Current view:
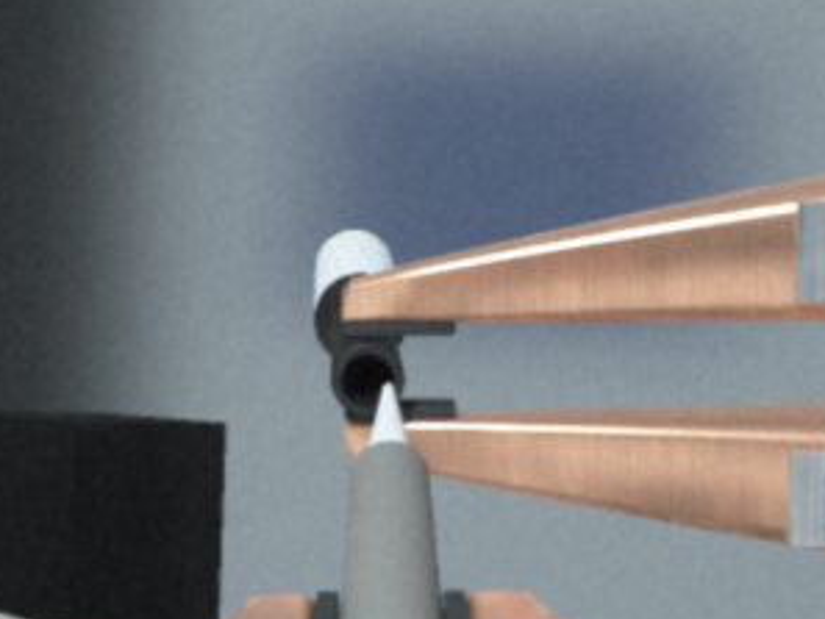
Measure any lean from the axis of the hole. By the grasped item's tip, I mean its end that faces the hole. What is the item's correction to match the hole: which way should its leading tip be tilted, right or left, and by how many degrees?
Left, 2 degrees
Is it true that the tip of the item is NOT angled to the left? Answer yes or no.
yes
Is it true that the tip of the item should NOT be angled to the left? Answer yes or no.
no
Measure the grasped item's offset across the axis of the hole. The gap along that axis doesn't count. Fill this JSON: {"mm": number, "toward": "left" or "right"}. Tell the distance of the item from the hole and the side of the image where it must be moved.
{"mm": 3.3, "toward": "left"}
